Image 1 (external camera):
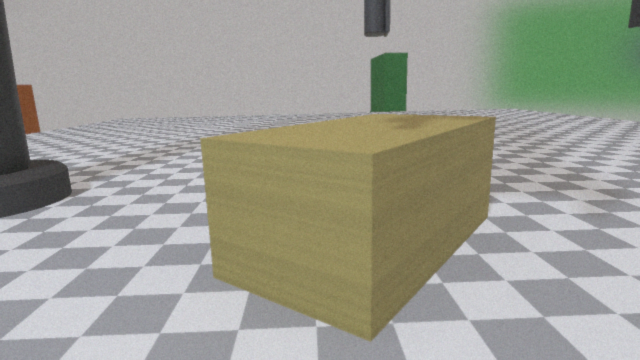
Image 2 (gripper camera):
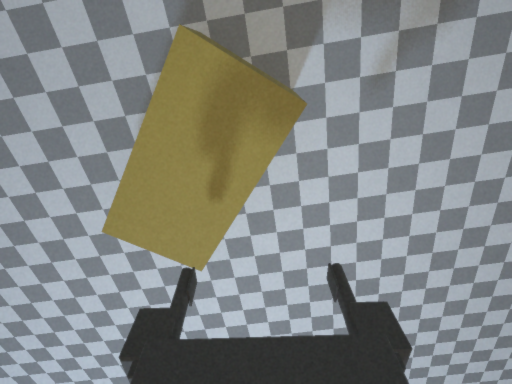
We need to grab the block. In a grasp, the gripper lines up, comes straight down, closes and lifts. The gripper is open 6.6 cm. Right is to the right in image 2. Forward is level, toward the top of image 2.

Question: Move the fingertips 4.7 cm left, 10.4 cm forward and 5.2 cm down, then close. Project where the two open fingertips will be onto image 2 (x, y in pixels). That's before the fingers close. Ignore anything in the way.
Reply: (98, 40) and (231, 36)

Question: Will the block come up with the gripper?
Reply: No.

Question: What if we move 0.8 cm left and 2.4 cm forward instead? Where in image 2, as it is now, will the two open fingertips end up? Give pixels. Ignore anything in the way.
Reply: (174, 235) and (317, 231)

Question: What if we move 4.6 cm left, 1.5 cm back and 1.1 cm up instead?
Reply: (102, 315) and (236, 311)

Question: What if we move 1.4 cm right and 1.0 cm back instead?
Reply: (225, 287) and (351, 284)

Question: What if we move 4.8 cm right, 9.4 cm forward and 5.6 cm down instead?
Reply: (288, 63) and (412, 59)

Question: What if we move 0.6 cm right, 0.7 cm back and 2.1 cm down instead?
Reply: (213, 257) and (326, 254)

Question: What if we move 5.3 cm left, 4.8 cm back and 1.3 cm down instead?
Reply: (122, 316) and (228, 313)

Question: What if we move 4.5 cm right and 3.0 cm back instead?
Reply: (283, 313) and (402, 310)

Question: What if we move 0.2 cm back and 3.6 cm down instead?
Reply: (206, 233) and (312, 230)
